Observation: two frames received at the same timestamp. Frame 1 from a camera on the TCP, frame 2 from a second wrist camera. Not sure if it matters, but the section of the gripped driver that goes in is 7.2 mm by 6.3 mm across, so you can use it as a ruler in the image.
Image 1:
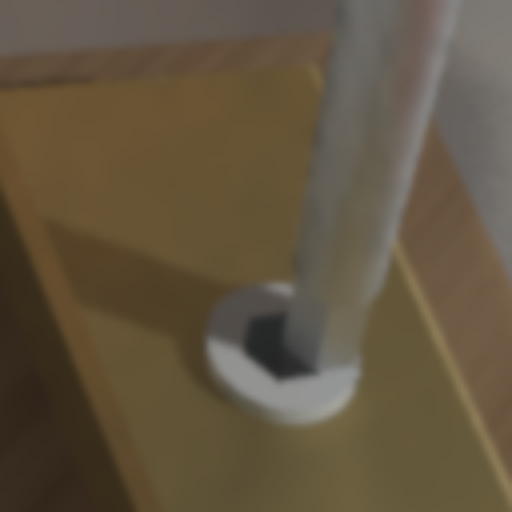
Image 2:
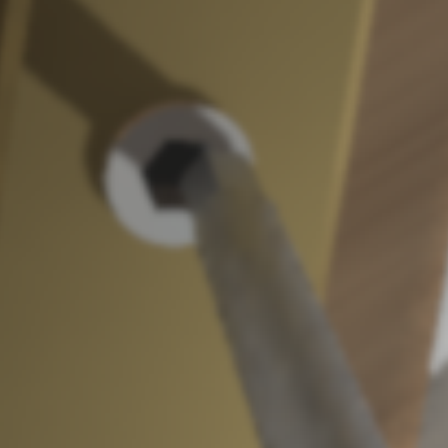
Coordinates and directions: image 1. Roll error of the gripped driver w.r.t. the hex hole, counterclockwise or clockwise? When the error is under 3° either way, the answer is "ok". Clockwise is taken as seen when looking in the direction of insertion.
ok
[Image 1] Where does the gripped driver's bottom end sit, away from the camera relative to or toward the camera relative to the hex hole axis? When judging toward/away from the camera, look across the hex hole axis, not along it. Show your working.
Image 1: leading end at (321, 339), hex hole at (284, 346)
Image 2: leading end at (218, 182), hex hole at (181, 175)
Let g be the gap along the axis, d the offset away from image 1's camera, and s the offset to the right in image 1
s ≈ 2.9 mm
In image 1 it looks 1.4 mm out along the axis: 0.64 g + 0.77 d - 0.01 s = 1.4
In image 2 it looks 2.3 mm across the axis (right is positive): 0.95 d + 0.32 s = 2.3
Solving: g = 0.5 mm, d = 1.4 mm
Final answer: away
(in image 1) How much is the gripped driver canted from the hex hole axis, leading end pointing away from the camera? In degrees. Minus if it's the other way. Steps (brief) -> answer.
If it were straight, the gripped driver would be seen about 40° from end-on
It's seen about 34° from end-on
Its rear end leans 40 - 34 = 6° toward the camera, so its leading end points away from the camera
Final answer: 6
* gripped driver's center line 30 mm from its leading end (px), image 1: (380, 82)
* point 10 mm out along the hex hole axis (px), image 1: (298, 262)
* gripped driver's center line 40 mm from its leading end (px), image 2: (304, 400)
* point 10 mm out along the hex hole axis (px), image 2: (204, 208)
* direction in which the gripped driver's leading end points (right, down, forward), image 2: [-0.32, -0.24, 0.92]
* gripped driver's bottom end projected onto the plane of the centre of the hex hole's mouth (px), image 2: (217, 181)
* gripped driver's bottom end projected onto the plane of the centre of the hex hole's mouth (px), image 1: (321, 343)
